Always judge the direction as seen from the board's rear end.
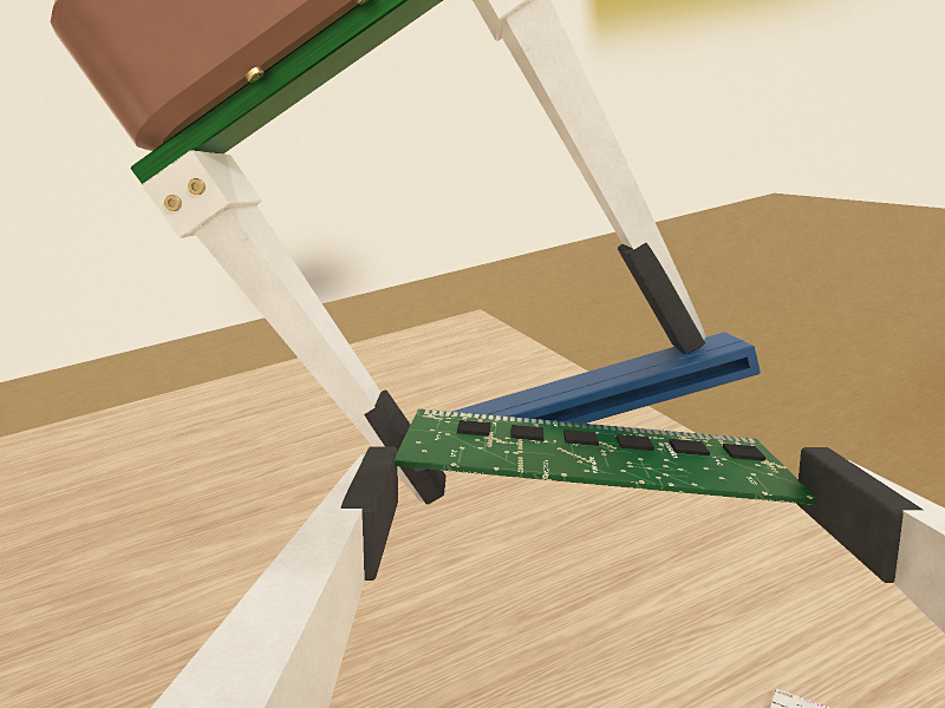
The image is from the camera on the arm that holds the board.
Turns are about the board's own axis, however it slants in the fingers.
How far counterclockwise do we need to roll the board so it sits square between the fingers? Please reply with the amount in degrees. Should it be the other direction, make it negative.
4
